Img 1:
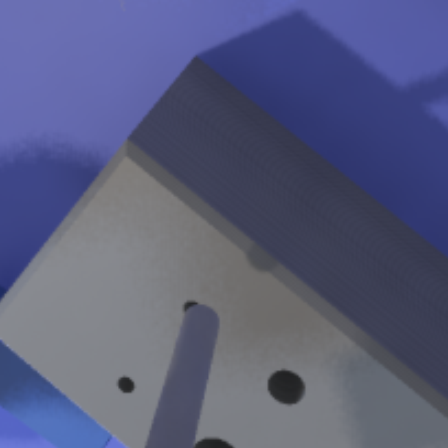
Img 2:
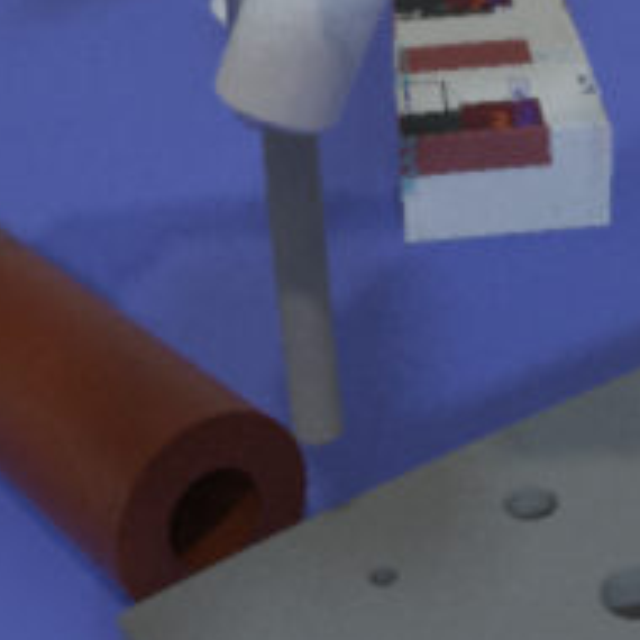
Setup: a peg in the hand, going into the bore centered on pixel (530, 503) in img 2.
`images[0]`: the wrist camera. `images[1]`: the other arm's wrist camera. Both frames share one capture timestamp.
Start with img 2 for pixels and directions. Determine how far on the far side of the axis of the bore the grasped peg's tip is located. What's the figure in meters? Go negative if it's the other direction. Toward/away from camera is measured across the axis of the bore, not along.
-0.0019
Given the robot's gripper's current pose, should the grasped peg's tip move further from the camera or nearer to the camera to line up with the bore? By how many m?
0.0019 m further
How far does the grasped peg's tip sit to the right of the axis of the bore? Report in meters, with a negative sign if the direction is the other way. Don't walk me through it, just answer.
-0.0201
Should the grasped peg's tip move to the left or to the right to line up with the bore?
Right
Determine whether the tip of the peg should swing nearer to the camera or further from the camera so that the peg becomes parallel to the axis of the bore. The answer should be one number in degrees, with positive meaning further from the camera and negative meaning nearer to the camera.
4
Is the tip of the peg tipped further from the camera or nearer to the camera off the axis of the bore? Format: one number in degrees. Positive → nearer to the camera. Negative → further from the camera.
4
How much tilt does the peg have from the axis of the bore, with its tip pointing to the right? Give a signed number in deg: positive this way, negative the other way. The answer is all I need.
-1
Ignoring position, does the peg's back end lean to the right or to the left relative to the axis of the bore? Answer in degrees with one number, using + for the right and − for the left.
1
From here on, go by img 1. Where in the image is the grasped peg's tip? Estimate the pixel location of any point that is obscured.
(202, 318)
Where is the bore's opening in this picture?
(286, 387)
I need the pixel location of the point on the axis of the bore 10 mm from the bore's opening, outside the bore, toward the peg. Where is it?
(277, 434)
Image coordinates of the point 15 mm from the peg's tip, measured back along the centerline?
(183, 393)
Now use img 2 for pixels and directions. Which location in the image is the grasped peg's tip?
(319, 436)
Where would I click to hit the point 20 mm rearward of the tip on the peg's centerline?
(298, 244)
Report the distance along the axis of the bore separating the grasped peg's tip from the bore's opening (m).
0.0126
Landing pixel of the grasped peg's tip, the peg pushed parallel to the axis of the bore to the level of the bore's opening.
(335, 538)
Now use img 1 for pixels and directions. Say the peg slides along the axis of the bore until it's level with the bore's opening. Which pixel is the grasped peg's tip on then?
(220, 269)
